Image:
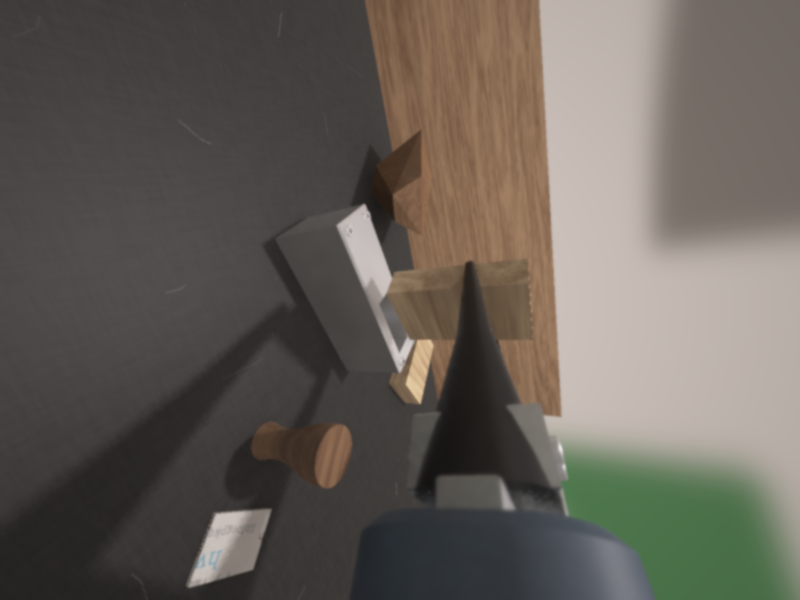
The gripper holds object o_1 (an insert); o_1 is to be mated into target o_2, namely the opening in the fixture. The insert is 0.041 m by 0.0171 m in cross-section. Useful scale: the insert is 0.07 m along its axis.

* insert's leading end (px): [402, 307]
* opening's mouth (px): [394, 321]
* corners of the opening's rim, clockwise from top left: [389, 288], [407, 336], [399, 354], [379, 304]
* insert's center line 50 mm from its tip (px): [489, 303]
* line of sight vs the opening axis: 62.6 degrees
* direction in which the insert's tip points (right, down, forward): [-0.91, 0.05, 0.41]
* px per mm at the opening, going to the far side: 0.7
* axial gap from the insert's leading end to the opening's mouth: 13 mm
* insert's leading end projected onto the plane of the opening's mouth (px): [382, 308]
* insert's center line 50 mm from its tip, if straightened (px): [488, 302]

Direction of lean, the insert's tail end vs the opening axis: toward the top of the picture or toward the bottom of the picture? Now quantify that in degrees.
down, 0.2 degrees

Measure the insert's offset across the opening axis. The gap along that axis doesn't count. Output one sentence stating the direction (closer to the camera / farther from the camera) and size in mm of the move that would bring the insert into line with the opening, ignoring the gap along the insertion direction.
Move it 15 mm farther from the camera.

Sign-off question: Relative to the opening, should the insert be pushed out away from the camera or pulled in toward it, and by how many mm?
Out away from the camera, 15 mm

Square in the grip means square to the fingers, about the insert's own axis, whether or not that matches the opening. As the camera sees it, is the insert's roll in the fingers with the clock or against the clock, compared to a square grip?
against the clock

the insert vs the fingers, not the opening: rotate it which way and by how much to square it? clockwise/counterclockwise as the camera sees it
clockwise, 3.0°

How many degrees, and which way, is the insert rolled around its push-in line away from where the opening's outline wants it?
11.3° counterclockwise.

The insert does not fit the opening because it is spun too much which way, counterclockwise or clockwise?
counterclockwise

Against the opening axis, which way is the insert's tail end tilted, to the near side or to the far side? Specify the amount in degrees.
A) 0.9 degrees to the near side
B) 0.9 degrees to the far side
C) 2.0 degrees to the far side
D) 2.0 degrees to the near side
C
